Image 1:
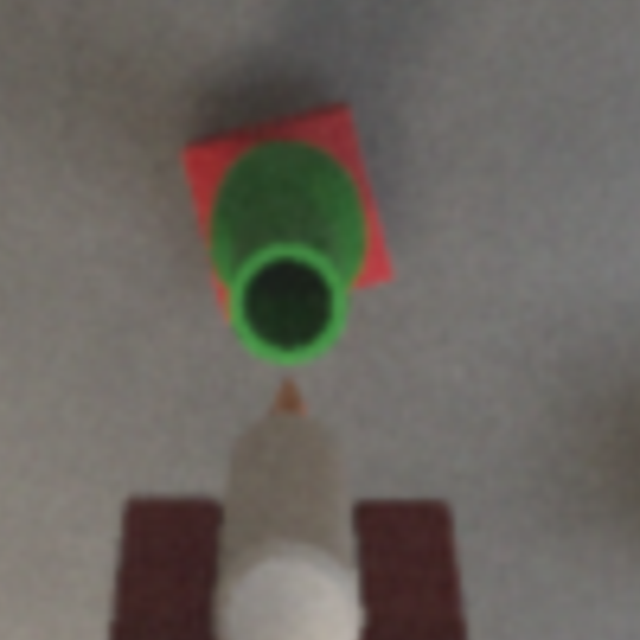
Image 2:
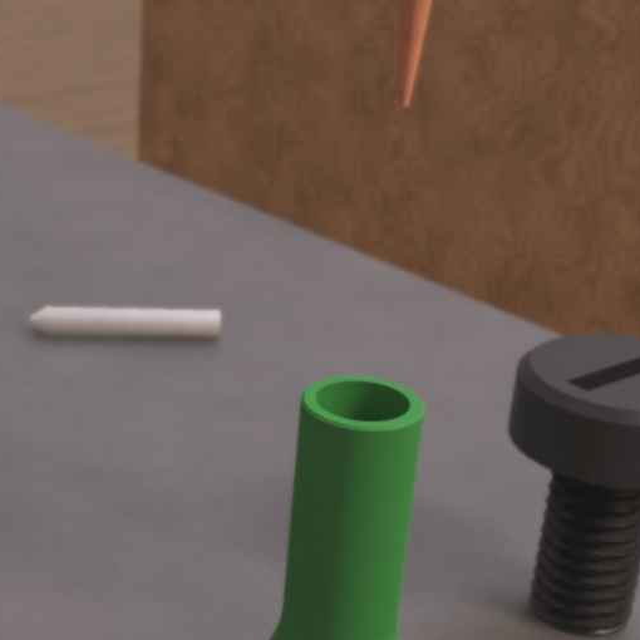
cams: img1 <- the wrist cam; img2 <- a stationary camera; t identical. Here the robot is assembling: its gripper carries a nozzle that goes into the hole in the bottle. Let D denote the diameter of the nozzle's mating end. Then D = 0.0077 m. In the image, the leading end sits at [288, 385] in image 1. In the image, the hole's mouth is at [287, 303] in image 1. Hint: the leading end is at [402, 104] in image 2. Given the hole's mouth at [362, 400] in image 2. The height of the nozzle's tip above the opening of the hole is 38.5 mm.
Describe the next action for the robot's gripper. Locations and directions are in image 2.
It's lined up and straight, so push it straight in.
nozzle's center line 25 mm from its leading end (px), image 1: [288, 450]
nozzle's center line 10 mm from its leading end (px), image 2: [411, 18]
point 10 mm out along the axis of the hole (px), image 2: [370, 328]
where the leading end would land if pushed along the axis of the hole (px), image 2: [369, 401]
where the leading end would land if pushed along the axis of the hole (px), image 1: [288, 310]
